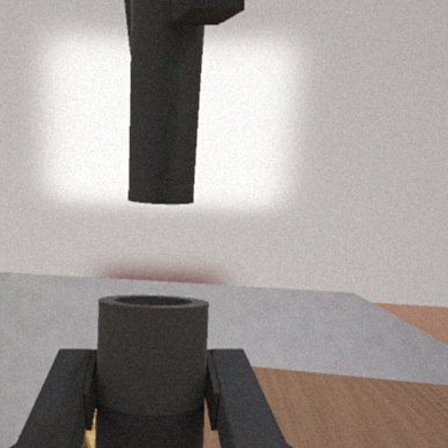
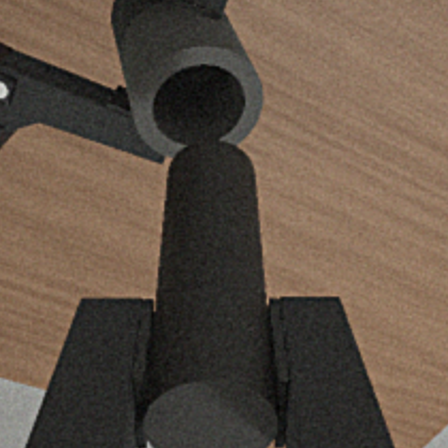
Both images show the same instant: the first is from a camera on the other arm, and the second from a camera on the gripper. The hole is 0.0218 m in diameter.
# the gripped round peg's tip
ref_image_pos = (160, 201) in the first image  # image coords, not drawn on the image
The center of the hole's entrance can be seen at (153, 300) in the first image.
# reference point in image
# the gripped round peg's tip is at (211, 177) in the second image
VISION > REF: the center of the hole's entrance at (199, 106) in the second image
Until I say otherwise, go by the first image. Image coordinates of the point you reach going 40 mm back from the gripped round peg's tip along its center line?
(167, 34)
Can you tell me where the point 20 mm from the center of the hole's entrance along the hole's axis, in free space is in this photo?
(155, 228)
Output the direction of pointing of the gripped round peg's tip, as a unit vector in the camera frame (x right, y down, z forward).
[-0.03, 0.96, 0.27]
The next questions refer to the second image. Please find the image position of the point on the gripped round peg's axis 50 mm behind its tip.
(211, 364)
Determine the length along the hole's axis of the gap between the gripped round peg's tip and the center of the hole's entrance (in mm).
27 mm
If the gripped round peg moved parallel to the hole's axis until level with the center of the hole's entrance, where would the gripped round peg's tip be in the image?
(187, 107)
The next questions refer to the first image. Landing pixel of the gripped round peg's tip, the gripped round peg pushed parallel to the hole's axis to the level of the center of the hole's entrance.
(157, 301)
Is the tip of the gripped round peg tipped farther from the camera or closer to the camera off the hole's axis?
farther
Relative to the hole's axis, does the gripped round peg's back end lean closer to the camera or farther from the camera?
closer
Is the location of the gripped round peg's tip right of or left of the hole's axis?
right
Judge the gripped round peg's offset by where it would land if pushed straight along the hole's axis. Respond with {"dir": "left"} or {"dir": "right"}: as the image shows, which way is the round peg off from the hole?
{"dir": "right"}
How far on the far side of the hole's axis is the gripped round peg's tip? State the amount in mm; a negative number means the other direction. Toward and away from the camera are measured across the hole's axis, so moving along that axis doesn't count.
-3
